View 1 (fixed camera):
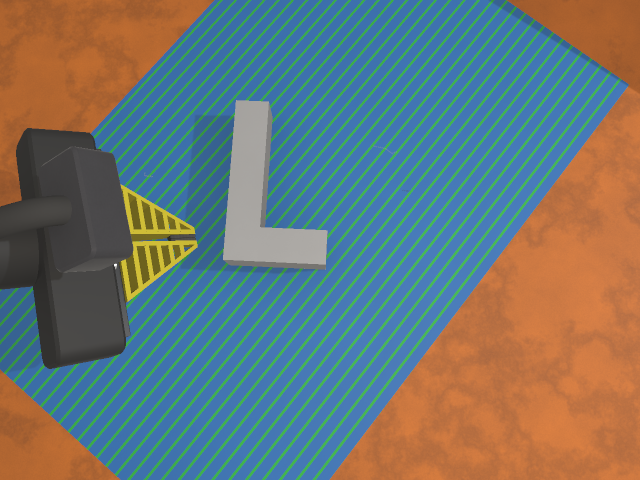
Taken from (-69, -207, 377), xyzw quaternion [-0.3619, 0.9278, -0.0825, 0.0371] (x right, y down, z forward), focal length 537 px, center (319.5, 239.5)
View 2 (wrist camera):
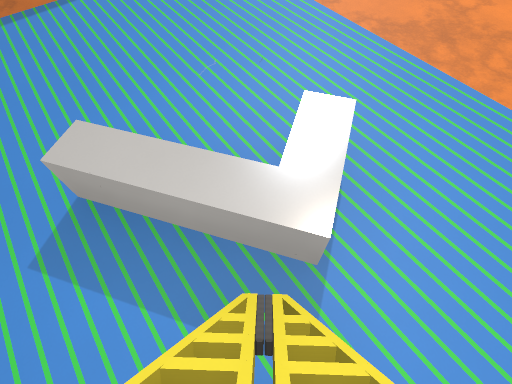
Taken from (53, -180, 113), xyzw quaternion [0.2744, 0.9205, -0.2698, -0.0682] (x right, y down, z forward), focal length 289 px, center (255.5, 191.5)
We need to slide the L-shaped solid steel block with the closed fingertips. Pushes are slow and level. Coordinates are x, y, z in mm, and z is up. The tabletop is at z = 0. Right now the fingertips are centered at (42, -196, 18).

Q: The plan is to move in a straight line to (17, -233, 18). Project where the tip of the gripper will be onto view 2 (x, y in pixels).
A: (263, 182)

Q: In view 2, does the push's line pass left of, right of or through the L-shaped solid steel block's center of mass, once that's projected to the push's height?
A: Right of it

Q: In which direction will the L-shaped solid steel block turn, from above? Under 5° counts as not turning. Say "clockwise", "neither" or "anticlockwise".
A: anticlockwise
